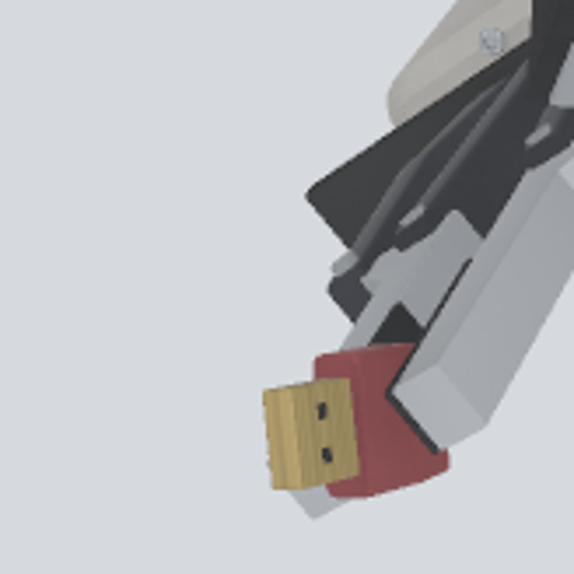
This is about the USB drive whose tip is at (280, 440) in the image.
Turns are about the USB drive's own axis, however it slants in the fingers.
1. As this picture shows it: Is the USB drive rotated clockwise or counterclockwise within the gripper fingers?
Clockwise
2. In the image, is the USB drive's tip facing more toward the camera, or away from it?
Toward
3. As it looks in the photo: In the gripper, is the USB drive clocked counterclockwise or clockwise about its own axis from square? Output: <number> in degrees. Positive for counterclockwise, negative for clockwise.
-22.6
